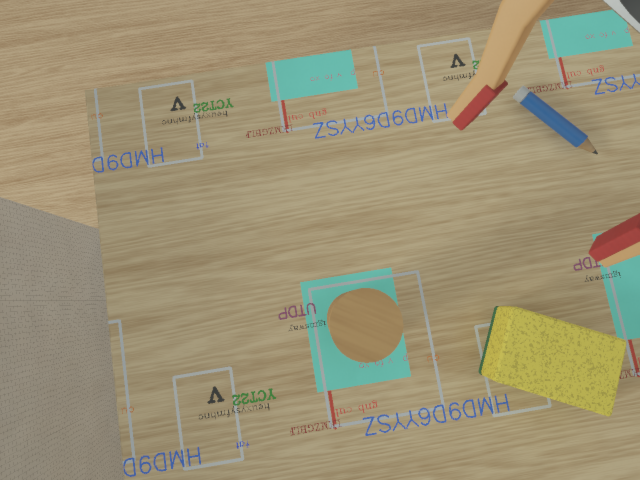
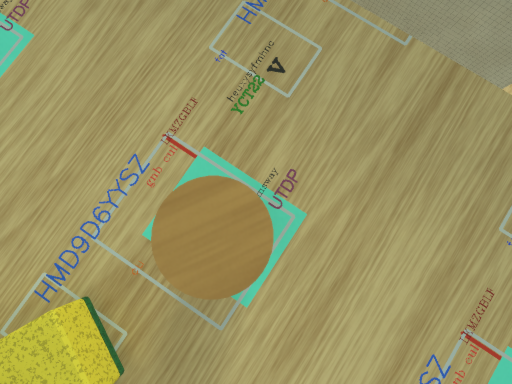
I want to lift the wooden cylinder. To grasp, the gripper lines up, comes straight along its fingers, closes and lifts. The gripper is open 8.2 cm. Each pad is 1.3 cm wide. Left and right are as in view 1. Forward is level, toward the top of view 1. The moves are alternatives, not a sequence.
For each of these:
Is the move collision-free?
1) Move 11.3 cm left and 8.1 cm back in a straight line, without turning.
Yes.
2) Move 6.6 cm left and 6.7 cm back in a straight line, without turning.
Yes.
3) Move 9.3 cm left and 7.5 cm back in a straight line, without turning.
Yes.
